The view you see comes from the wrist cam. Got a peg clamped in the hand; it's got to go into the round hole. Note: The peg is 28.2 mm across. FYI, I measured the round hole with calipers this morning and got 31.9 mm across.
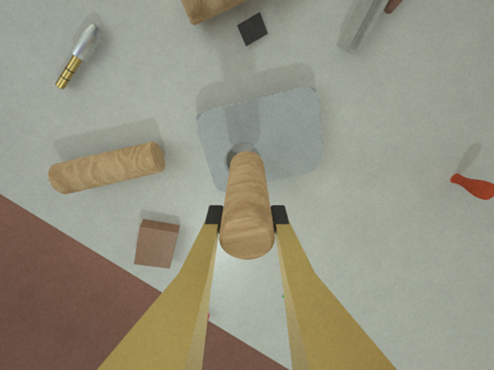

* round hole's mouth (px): (243, 161)
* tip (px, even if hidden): (247, 166)
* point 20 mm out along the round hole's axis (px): (246, 168)
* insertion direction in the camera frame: [-0.14, -0.43, 0.89]
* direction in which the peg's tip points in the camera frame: [0.00, -0.49, 0.87]
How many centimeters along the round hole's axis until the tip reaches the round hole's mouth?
Can't tell exactly from this far: about 0.80 to 3.00 cm. A closer look would help.
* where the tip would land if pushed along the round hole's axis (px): (243, 157)
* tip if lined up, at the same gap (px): (246, 169)
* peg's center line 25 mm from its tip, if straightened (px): (251, 177)
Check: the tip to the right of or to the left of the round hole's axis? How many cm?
0.13 cm right
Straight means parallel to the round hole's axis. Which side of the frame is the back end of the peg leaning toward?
Left
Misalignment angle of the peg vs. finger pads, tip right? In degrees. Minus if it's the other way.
0
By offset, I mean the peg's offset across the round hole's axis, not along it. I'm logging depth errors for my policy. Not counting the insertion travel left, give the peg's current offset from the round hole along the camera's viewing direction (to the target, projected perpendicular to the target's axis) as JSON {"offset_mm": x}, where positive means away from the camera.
{"offset_mm": -3.2}
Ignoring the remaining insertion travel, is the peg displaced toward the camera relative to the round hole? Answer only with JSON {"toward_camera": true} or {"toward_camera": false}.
{"toward_camera": true}
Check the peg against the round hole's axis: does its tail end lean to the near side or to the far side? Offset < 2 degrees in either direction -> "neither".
neither
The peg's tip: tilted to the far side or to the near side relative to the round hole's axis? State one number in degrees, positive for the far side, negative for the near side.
-1
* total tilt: 9 degrees
